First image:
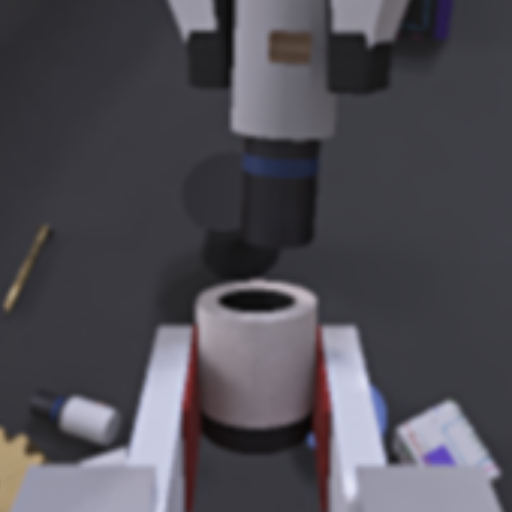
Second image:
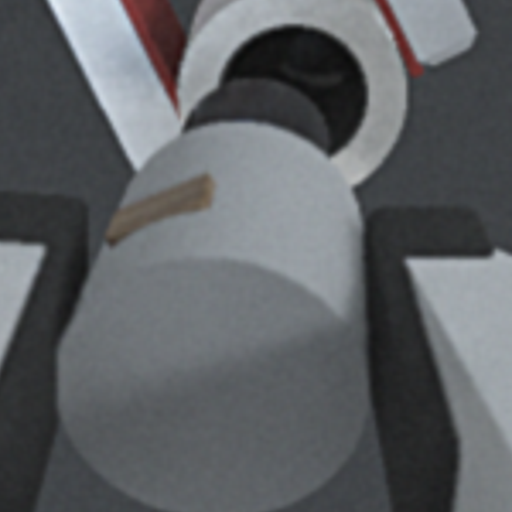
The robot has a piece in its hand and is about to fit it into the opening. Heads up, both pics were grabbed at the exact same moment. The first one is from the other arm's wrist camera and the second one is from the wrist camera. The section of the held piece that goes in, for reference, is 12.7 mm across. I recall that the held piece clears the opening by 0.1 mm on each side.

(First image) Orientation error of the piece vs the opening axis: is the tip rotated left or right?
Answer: Left
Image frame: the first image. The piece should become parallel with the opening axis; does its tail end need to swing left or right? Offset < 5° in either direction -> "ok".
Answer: ok
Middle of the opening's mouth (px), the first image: (256, 300)
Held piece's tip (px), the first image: (276, 239)
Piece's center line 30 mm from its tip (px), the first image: (287, 59)
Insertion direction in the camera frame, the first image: [0.00, 0.94, 0.33]
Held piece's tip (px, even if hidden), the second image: (255, 148)
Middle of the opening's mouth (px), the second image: (292, 97)
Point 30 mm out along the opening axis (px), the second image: (300, 217)
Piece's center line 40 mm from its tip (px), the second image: (212, 384)
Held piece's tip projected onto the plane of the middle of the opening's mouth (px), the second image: (256, 109)
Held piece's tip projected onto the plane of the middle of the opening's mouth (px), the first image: (276, 301)
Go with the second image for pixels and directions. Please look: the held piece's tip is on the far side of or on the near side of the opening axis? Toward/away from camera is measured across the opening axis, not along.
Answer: Far side
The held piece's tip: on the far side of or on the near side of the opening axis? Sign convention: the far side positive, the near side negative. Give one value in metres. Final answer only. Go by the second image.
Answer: 0.0011
